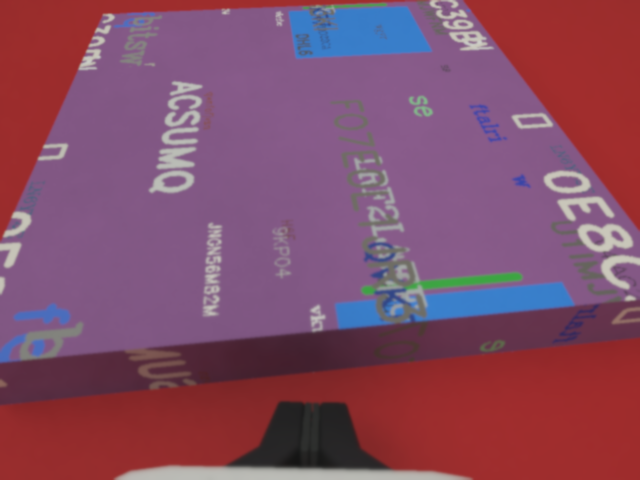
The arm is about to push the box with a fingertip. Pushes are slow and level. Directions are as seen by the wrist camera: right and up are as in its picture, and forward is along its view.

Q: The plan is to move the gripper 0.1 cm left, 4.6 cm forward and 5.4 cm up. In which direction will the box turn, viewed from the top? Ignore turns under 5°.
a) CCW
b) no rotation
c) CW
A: b
